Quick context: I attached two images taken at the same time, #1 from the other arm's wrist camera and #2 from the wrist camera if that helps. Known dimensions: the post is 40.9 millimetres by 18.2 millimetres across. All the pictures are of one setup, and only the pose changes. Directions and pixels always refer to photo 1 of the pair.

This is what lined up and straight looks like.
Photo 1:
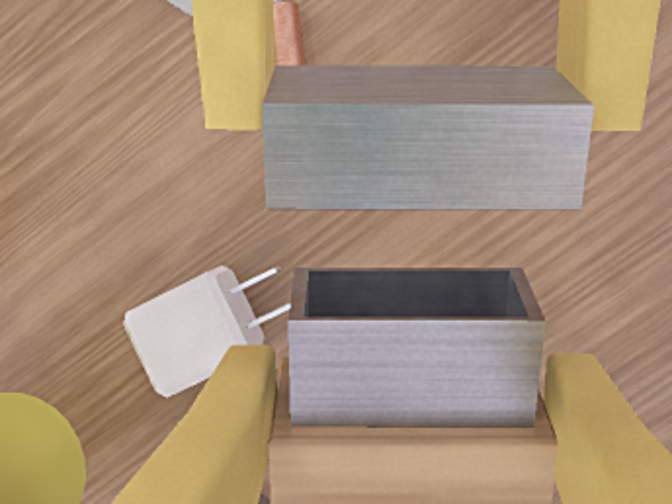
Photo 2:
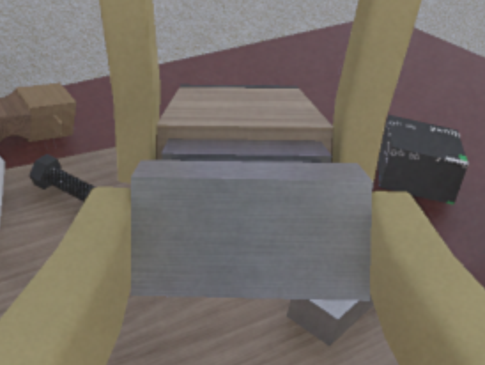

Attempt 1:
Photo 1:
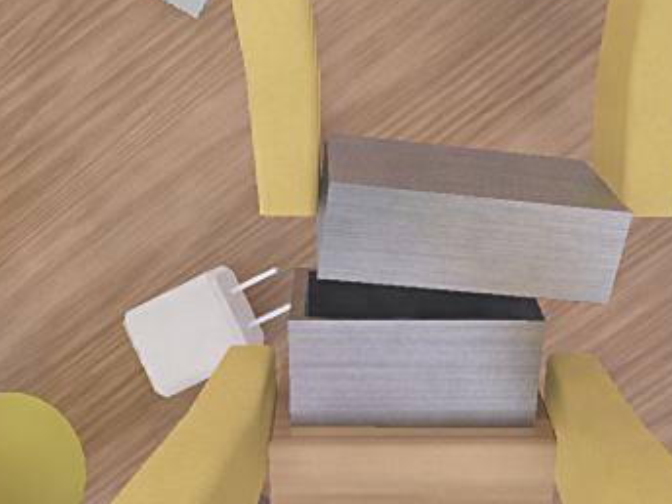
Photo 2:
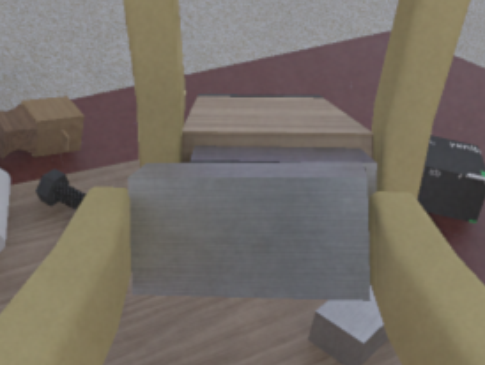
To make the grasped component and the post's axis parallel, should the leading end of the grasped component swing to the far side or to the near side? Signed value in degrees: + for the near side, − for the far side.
-1
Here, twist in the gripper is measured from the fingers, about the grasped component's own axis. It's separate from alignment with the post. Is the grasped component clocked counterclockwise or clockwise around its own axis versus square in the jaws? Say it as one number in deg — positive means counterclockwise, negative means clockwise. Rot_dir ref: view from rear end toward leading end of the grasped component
2
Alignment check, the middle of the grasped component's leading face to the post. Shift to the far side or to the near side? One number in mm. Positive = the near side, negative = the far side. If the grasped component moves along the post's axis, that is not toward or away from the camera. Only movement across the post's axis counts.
2.7
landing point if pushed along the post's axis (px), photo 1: [450, 287]

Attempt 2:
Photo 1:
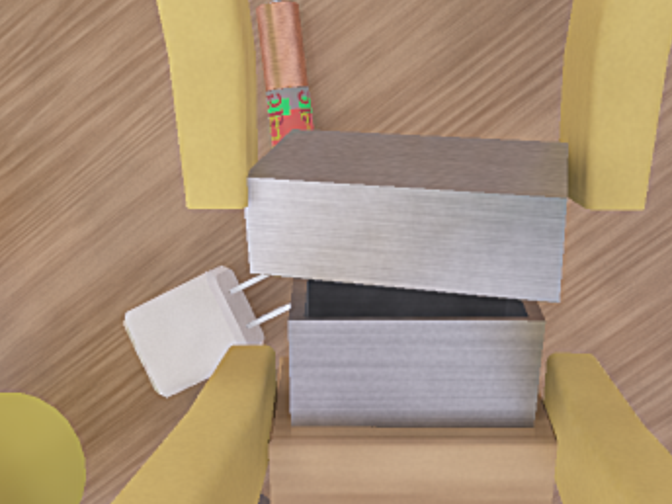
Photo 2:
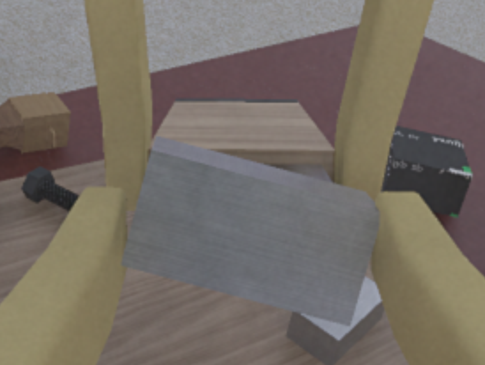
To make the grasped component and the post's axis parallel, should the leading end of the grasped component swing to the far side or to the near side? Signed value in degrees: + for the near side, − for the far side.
0
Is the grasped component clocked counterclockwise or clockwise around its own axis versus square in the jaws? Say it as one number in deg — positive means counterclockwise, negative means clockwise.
-15
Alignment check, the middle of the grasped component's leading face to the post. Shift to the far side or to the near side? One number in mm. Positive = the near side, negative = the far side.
-4.2
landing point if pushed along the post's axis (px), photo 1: [409, 304]

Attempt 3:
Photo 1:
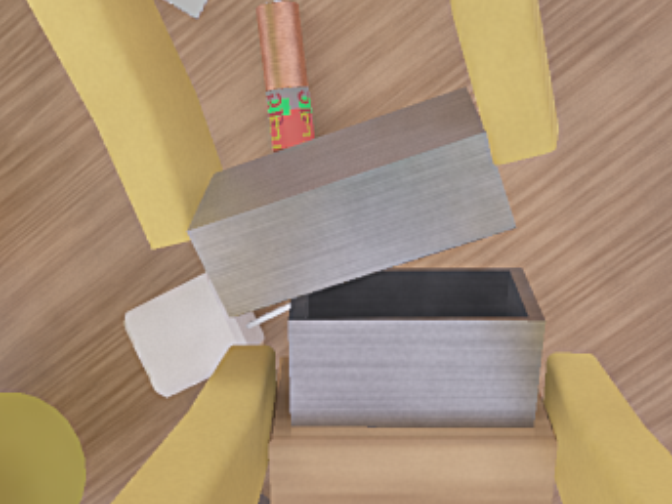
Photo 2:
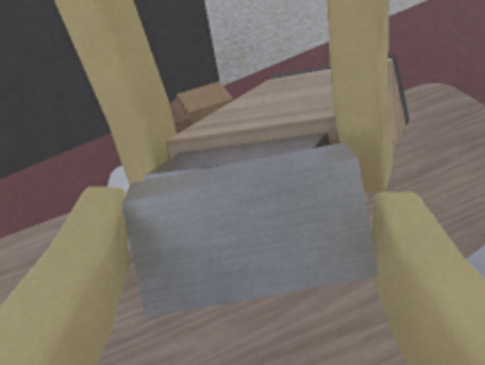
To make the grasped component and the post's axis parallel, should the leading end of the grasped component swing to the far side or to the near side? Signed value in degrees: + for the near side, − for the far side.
2
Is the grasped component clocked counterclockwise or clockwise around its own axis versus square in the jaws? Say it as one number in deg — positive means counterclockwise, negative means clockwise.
12
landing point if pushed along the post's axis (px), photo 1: [368, 291]
